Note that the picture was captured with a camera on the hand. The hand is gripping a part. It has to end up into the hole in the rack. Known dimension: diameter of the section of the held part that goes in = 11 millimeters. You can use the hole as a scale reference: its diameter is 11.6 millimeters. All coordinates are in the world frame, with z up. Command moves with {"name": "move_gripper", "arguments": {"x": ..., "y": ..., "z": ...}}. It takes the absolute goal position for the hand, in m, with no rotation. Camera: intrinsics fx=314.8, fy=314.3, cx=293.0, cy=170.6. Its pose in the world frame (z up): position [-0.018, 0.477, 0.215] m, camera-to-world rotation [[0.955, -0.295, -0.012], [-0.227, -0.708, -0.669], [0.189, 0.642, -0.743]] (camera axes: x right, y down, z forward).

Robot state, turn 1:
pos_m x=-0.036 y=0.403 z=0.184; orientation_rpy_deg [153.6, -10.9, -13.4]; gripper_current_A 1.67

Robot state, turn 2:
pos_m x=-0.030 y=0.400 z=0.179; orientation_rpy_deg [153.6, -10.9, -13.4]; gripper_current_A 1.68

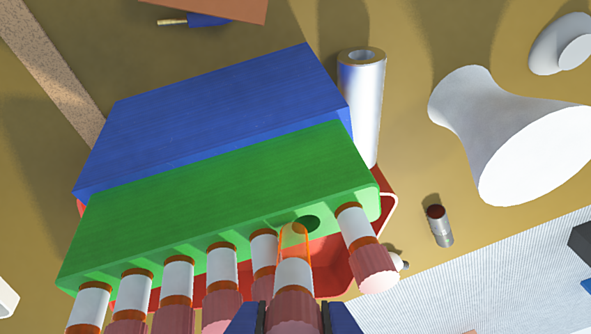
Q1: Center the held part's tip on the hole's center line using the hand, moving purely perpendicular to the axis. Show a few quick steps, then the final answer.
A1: Now at x=-0.030 y=0.400 z=0.179
Move by x=0.006 y=0.000 z=0.000
x: -0.030 + 0.006 = -0.024
y: 0.400 + 0.000 = 0.400
z: 0.179 + 0.000 = 0.179
Answer: {"name": "move_gripper", "arguments": {"x": -0.024, "y": 0.400, "z": 0.179}}
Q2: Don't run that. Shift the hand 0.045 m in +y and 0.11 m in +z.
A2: {"name": "move_gripper", "arguments": {"x": -0.030, "y": 0.445, "z": 0.289}}
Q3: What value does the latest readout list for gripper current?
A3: 1.68 A
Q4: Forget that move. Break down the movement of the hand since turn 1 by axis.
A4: x=0.006 y=-0.003 z=-0.005
